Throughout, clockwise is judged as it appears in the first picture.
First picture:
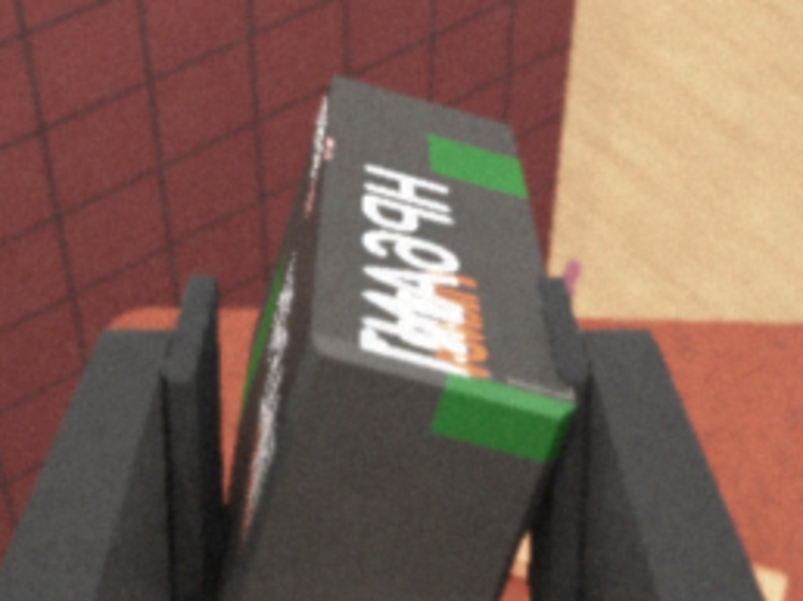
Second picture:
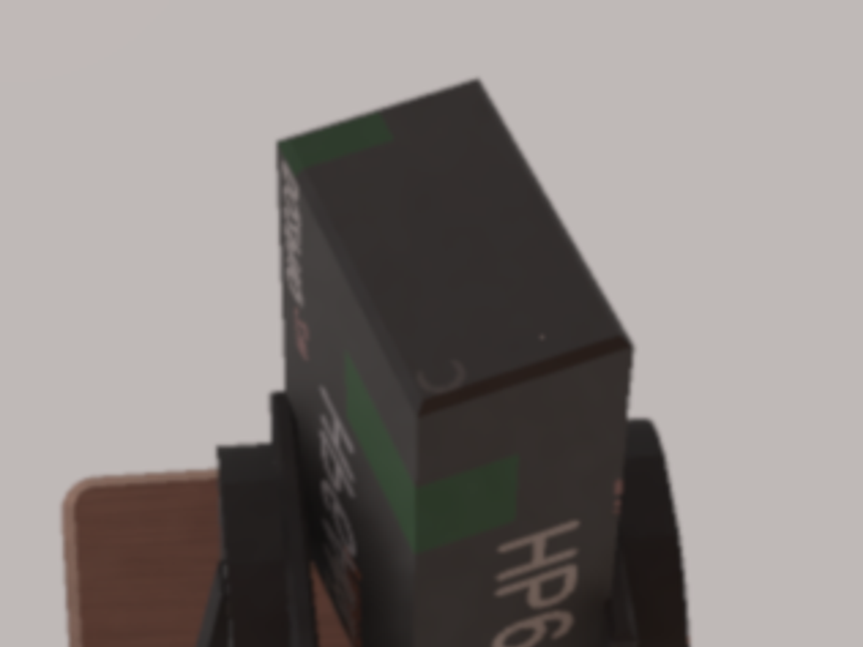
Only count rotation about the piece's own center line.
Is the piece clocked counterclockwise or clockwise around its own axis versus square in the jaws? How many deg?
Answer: Clockwise, 16.9 degrees
